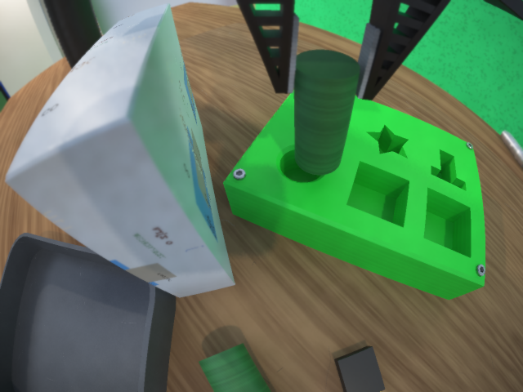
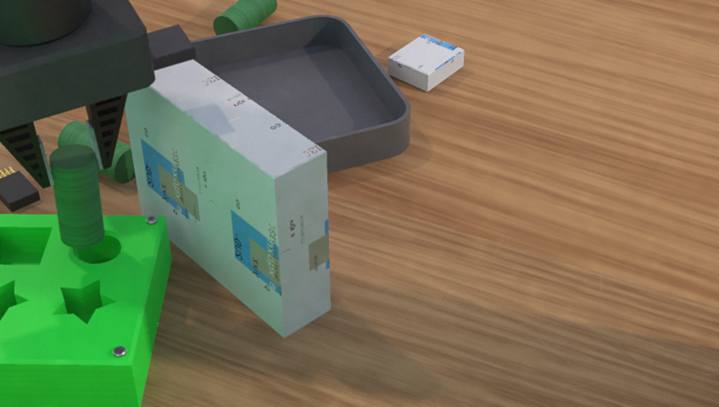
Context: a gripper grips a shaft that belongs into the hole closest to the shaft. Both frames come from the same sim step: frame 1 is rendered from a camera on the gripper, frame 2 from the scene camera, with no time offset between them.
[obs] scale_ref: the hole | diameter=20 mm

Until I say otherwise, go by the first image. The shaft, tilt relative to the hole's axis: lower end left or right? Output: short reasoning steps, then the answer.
Lower end at (317, 156)
30 mm back along its center line: (324, 96)
If it were straight, that would be at (328, 94)
The difference has a component of 4.5 px left
At about 3.08 px/mm, that's 4.5 / 3.08 = 1.5 mm
Its upper end leans asin(1.5 / 30) = 3° that way, so its lower end points right
Answer: right
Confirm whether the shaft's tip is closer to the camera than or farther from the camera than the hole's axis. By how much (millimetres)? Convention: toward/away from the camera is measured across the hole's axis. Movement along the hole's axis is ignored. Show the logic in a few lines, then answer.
The first image: lower end at (317, 156), hole at (302, 162)
The second image: lower end at (82, 235), hole at (98, 246)
Let g be the gap along the axis, d the offset away from the first image's camera, and s the offset to the right in the first image
s ≈ 6.2 mm
In the first image it looks 3.5 mm out along the axis: 0.67 g + 0.74 d - 0.03 s = 3.5
In the second image it looks 6.5 mm out along the axis: 0.76 g - 0.64 d + 0.06 s = 6.5
Solving: g = 7.0 mm, d = -1.3 mm
Answer: closer, 1.3 mm
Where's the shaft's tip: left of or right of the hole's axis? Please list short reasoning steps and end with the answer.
Lower end at (317, 156), hole at (302, 162)
Gap along the axis ≈ 6.9 mm
Pushed straight in, it lands at (315, 166)
Its miss has a component of 14.0 px right
Scale that way ≈ 2.27 px/mm
Offset = 14.0 / 2.27 = 6.2 mm
Answer: right
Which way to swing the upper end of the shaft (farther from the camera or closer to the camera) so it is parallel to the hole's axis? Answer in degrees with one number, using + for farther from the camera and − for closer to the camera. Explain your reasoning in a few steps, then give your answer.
Lower end at (317, 156)
30 mm back along its center line: (324, 96)
If it were straight, that would be at (328, 94)
The difference has a component of 2.5 px closer to the camera
At about 1.55 px/mm, that's 2.5 / 1.55 = 1.6 mm
Its upper end leans asin(1.6 / 30) = 3° that way, so its lower end points farther from the camera
Answer: 3
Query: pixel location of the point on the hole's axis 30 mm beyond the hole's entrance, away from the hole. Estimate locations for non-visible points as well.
(308, 106)
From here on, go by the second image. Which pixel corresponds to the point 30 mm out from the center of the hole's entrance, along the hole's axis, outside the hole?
(89, 195)
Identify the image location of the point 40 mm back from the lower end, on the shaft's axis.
(73, 161)
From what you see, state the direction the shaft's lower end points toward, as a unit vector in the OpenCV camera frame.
[-0.03, 0.81, 0.59]
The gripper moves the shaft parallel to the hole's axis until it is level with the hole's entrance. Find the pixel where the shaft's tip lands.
(85, 246)
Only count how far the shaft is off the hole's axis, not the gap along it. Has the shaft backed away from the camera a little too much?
Yes
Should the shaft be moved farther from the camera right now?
No
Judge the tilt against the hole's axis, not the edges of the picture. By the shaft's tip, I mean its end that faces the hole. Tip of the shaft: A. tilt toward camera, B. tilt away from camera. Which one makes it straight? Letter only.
B
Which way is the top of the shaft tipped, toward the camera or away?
away
